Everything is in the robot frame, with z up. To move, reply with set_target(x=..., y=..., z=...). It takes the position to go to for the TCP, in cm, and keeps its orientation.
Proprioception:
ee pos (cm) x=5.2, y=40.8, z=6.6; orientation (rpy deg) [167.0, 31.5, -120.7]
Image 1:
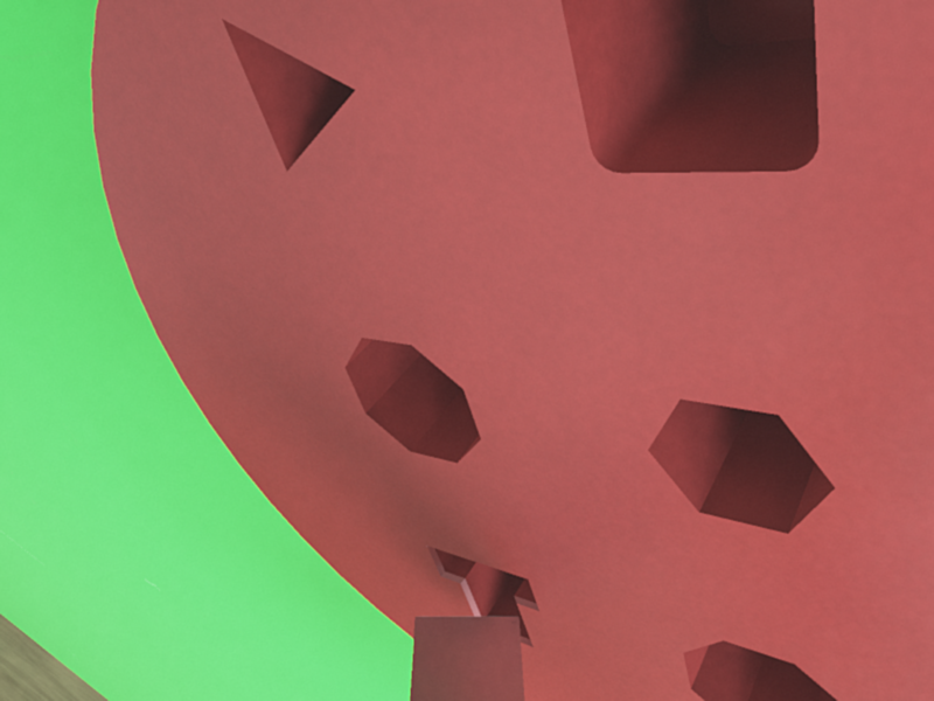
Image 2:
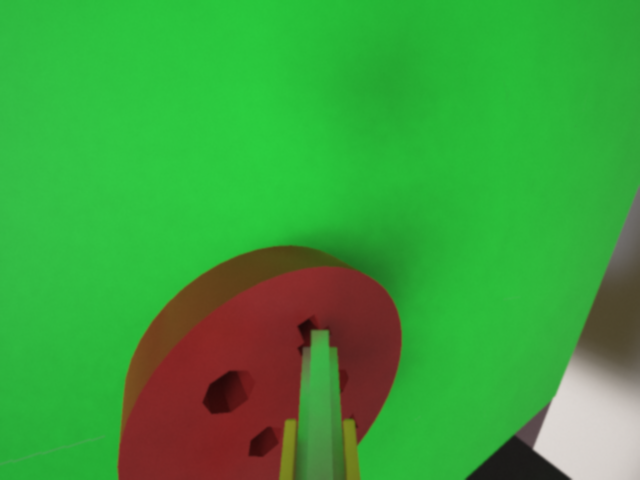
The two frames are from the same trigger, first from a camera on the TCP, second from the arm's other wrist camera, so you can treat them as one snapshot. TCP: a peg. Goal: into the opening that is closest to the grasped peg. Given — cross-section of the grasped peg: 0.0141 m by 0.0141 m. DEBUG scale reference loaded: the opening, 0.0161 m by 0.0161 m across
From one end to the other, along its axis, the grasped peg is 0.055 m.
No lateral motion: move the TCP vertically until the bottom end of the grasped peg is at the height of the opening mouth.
set_target(x=5.2, y=40.8, z=5.9)
